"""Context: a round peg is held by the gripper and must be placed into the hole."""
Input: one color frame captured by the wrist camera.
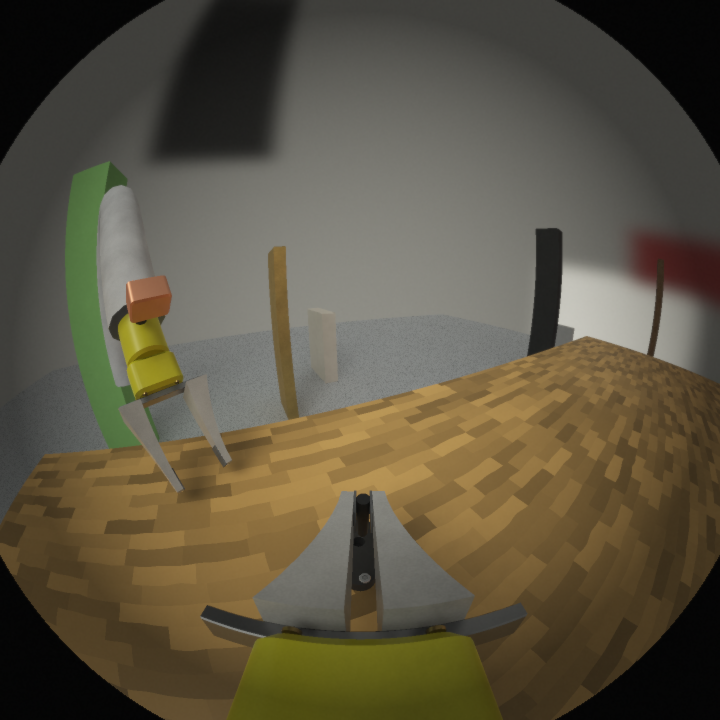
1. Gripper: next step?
Swing the round peg's top 9° further from the camera, pivoting on its tip. Shift the round peg 0.3 cm to the left and 0.1 cm further from the camera. Then push it straight in.
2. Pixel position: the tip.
(362, 533)
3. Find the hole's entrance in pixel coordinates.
(358, 541)
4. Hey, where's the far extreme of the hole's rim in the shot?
(358, 536)
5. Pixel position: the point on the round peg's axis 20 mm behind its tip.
(362, 520)
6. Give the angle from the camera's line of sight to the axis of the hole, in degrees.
31
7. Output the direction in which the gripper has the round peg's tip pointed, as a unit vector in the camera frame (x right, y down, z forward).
[0.00, 0.89, 0.46]
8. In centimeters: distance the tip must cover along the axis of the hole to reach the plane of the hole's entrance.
1.1 cm
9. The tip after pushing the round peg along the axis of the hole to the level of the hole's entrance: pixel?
(362, 542)
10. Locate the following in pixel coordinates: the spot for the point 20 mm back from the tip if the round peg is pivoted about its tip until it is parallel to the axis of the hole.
(362, 515)
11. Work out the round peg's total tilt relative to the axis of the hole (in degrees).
9
